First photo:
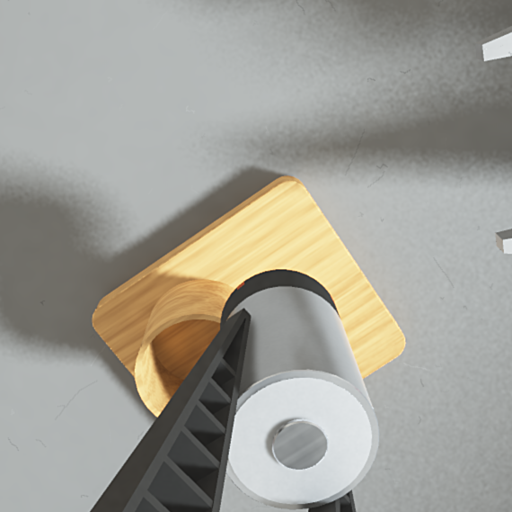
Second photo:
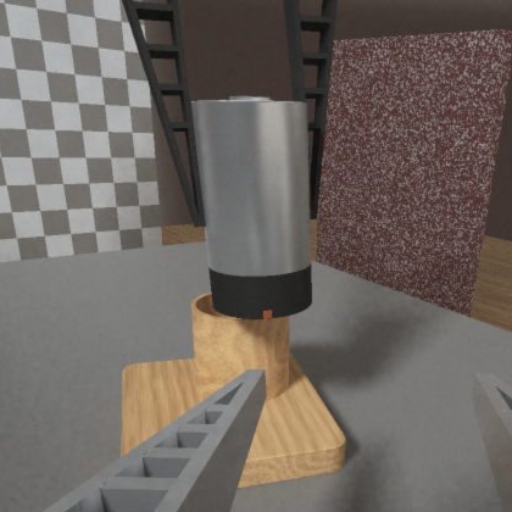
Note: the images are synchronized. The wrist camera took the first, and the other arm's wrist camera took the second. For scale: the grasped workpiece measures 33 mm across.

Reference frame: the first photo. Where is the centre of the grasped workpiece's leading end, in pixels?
(279, 324)
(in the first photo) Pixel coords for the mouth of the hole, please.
(199, 373)
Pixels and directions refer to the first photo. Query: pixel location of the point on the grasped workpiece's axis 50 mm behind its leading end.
(295, 415)
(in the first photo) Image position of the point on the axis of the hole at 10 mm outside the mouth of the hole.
(197, 388)
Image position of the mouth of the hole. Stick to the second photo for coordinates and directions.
(241, 303)
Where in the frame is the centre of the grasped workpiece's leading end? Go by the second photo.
(263, 303)
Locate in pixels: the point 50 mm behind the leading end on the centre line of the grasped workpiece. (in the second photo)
(252, 142)
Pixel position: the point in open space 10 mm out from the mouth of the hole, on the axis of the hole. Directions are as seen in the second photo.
(240, 278)
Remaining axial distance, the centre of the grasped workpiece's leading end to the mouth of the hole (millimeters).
9.8 mm
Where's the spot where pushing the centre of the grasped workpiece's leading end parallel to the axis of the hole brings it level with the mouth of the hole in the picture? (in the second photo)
(263, 330)
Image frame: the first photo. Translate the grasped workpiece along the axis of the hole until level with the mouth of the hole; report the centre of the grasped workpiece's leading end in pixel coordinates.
(277, 312)
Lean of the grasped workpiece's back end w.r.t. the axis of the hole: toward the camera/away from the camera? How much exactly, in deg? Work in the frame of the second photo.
Away, 1°
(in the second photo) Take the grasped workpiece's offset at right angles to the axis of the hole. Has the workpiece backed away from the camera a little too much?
No
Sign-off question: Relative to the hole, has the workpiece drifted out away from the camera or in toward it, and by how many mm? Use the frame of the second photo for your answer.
In toward the camera, 28.7 mm
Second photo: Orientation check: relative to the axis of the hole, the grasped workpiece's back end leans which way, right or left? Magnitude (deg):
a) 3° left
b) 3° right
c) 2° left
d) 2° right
a
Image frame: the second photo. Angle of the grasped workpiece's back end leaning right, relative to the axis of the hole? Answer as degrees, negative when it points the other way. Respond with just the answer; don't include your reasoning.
-3
